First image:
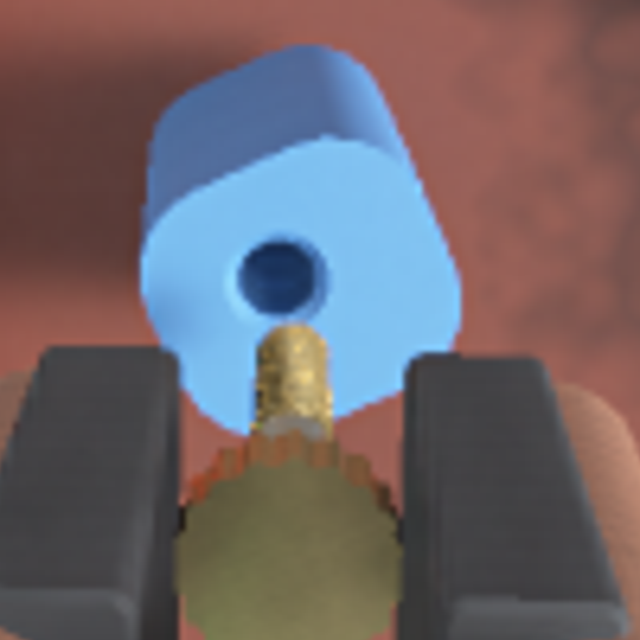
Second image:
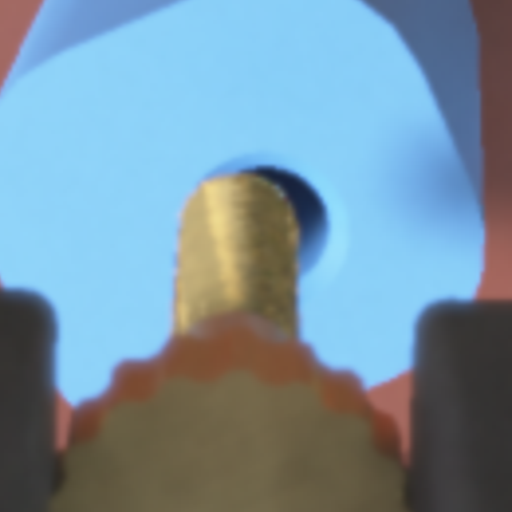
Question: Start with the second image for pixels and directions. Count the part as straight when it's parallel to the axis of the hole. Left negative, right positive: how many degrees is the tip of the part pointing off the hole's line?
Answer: -3°

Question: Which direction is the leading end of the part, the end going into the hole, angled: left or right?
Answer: left

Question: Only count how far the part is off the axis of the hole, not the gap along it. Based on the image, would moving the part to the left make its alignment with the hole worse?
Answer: Yes

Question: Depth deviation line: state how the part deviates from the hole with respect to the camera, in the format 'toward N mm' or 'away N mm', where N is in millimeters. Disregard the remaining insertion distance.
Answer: toward 3.0 mm
